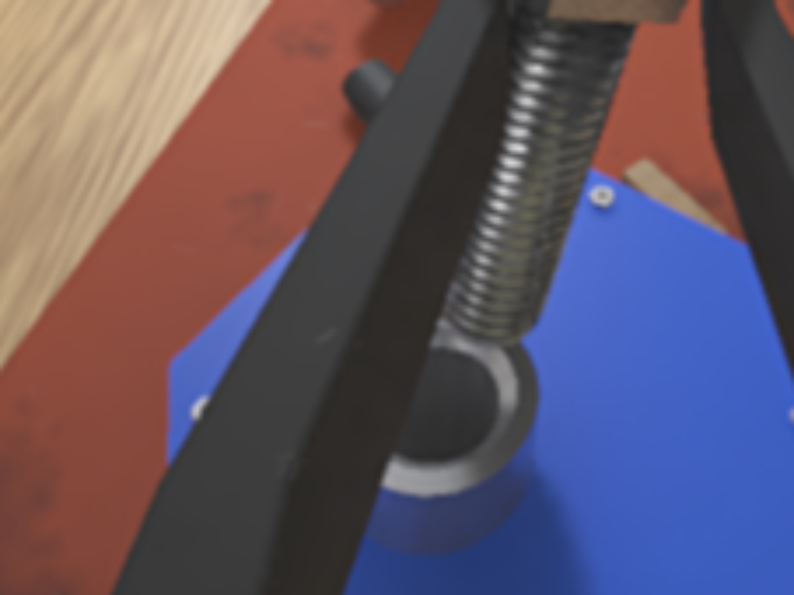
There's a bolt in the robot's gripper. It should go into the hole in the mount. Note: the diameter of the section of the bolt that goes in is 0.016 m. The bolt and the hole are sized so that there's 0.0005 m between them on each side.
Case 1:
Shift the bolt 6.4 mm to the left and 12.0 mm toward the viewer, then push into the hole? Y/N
No. Tilt the bolt's top 9 degrees to the left, pivoting on its tip. Then make that move, and push it straight in.
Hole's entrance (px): (436, 394)
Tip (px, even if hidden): (487, 301)
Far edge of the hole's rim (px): (439, 337)
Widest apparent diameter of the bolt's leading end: 104 px
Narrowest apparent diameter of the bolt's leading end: 87 px
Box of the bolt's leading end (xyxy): [435, 258, 538, 346]
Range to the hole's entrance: 18.5 cm
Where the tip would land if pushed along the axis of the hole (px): (487, 314)
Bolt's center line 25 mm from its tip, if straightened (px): (494, 175)
